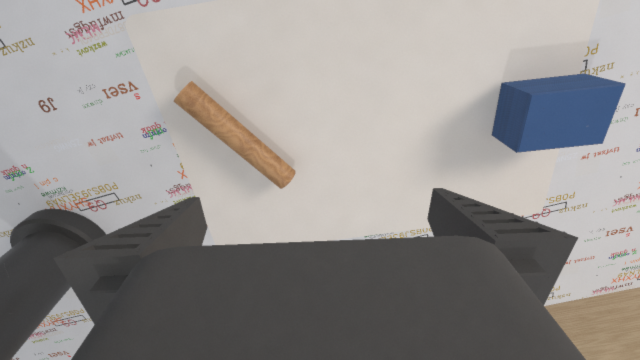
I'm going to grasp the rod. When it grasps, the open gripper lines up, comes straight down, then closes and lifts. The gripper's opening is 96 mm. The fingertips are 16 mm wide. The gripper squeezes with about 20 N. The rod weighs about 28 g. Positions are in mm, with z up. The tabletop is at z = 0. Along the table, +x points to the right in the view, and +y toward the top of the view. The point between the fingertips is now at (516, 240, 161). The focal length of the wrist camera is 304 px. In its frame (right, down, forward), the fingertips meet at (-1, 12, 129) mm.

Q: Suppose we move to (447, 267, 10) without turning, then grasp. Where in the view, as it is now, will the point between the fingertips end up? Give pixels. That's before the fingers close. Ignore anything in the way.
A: (227, 75)

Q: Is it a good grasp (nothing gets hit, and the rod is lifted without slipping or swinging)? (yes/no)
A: no

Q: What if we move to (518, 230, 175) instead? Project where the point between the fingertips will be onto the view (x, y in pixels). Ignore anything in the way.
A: (322, 249)

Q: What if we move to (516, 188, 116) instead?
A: (316, 235)
